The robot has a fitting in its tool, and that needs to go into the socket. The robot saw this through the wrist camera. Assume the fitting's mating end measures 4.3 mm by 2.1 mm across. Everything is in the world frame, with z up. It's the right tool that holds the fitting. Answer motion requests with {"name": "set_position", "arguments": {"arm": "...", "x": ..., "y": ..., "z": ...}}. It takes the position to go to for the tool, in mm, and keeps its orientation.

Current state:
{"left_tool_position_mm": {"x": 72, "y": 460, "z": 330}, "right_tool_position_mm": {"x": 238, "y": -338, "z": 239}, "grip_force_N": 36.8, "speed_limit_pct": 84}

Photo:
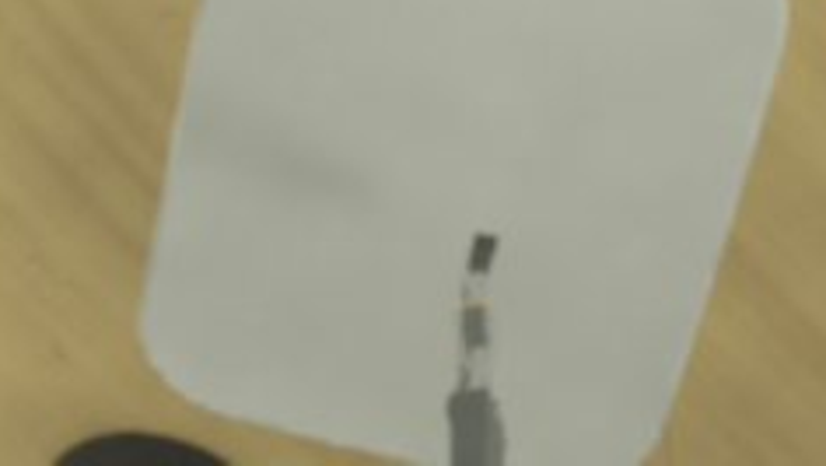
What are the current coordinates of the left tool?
{"x": 72, "y": 460, "z": 330}
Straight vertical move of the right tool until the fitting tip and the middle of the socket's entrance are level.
{"name": "set_position", "arguments": {"arm": "right", "x": 238, "y": -338, "z": 225}}
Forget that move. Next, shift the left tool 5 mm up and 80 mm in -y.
{"name": "set_position", "arguments": {"arm": "left", "x": 72, "y": 380, "z": 335}}
